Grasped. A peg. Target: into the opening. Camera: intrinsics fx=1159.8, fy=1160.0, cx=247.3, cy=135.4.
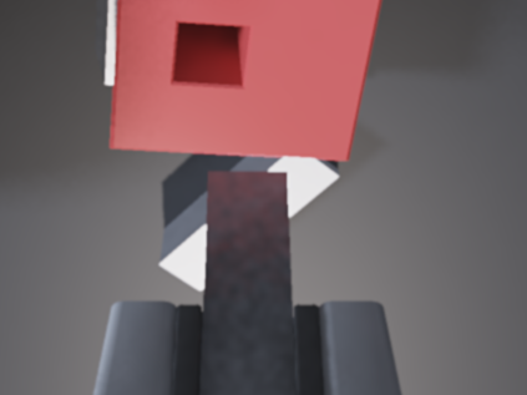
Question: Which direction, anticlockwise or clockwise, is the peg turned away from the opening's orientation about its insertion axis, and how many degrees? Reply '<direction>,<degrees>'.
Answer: anticlockwise,6
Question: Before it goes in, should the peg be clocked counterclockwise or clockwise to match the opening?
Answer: clockwise
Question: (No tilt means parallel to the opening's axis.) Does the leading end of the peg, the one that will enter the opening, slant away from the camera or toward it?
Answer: toward
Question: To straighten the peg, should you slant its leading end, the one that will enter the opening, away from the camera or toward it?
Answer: away
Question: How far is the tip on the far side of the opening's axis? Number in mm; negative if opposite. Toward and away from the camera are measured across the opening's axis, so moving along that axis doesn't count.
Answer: +4.4
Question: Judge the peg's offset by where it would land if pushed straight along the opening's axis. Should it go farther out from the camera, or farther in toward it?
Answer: Farther in toward the camera, 4.4 mm.
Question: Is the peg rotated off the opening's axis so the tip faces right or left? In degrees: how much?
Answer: 3 degrees right
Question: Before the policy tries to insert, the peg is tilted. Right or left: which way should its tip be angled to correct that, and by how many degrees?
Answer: Left, 3 degrees
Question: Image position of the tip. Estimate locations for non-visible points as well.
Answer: (247, 196)
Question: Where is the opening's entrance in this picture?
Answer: (211, 55)
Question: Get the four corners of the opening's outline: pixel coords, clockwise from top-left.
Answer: (178, 22), (250, 27), (242, 87), (173, 83)
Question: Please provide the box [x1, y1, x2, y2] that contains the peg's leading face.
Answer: [213, 171, 281, 220]
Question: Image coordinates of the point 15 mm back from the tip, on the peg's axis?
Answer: (247, 303)
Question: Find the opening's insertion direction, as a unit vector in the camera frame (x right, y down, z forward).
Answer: [-0.06, -0.60, 0.80]
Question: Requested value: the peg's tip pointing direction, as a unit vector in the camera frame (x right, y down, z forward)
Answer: [0.00, -0.65, 0.76]
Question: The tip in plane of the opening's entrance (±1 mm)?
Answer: No
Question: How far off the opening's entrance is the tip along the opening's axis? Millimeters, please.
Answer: 21.1 mm
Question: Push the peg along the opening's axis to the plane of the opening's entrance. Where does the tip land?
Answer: (237, 84)
